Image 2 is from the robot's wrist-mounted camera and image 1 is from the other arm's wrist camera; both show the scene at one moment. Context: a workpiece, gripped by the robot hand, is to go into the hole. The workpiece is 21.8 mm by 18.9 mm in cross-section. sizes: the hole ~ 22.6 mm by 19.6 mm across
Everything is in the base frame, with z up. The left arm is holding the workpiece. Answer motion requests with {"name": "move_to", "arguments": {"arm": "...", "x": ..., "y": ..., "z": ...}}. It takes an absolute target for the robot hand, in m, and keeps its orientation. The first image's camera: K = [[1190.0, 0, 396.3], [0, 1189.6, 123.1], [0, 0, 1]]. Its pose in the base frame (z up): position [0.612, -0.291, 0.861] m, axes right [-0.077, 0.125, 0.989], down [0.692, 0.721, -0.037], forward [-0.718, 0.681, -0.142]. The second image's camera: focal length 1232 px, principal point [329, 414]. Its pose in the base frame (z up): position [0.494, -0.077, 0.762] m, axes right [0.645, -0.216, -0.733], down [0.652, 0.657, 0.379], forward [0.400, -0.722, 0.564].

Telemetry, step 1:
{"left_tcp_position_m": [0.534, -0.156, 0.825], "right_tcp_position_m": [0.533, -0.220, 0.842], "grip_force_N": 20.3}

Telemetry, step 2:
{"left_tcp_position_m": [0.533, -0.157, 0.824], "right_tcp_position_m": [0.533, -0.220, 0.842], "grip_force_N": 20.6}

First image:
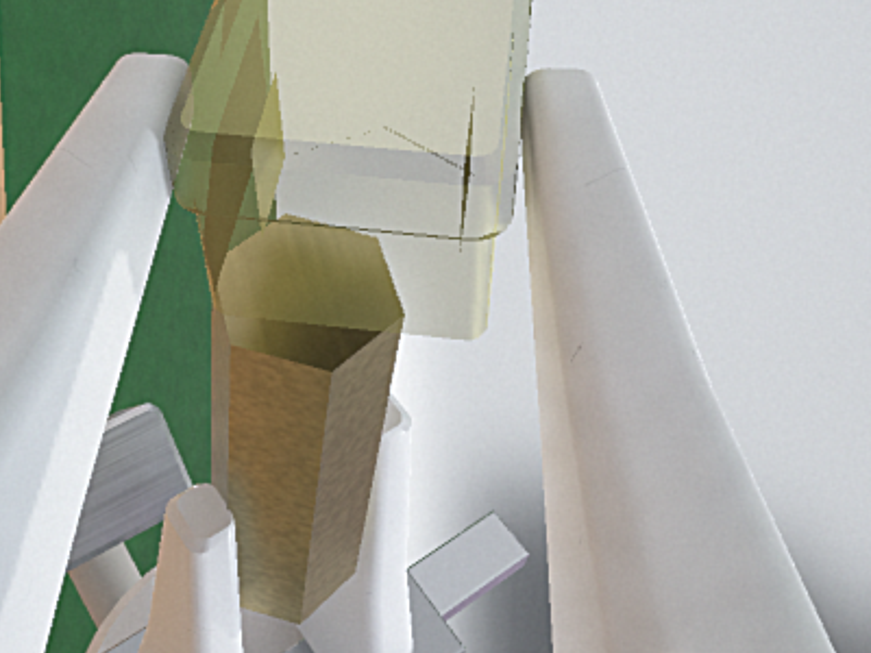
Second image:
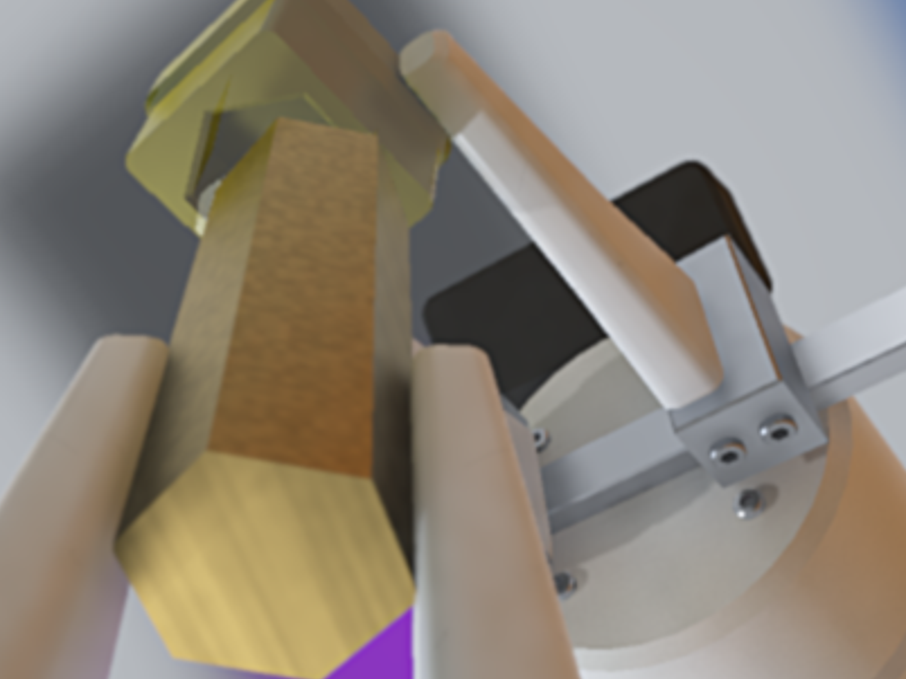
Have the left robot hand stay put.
{"name": "move_to", "arguments": {"arm": "left", "x": 0.533, "y": -0.157, "z": 0.824}}

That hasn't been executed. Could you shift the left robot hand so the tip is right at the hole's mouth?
{"name": "move_to", "arguments": {"arm": "left", "x": 0.532, "y": -0.168, "z": 0.832}}
